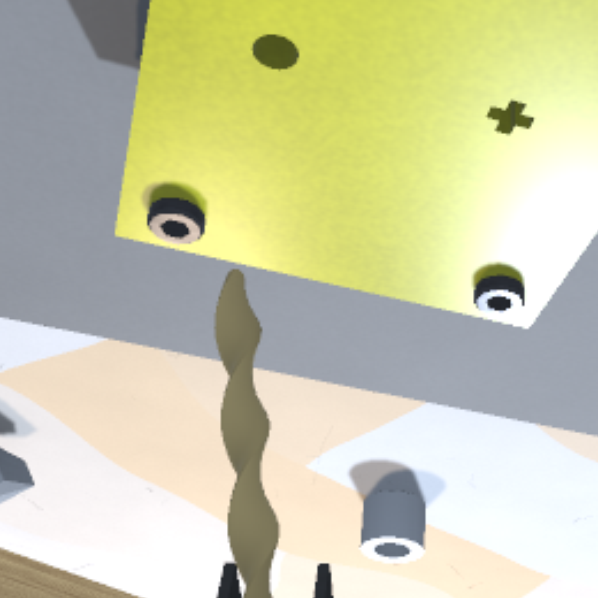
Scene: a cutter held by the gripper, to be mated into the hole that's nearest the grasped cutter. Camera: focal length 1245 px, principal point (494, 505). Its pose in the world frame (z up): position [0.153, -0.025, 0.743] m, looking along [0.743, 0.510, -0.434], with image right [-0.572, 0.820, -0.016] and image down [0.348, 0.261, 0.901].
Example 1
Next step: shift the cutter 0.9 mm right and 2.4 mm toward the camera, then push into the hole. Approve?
No. Swing the cutter's tail end 9° left and 8° away from the camera, pivoting on its leading end. Then make that move, and slide it straight in.

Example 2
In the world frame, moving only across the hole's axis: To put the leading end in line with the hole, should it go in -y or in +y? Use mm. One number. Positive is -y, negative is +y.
0.0

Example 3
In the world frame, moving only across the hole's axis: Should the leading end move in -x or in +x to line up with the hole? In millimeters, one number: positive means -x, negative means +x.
2.6

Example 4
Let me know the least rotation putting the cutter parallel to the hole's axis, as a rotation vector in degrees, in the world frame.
[6, 10, 0]

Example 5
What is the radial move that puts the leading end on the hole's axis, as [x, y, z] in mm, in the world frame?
[-2.6, 0.0, 0.0]
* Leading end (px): (234, 284)
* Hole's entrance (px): (275, 52)
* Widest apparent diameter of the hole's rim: 47 px
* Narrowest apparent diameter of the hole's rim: 34 px
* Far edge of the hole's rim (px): (273, 68)
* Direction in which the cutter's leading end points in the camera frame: [-0.16, -0.85, 0.51]
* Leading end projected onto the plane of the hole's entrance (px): (262, 71)
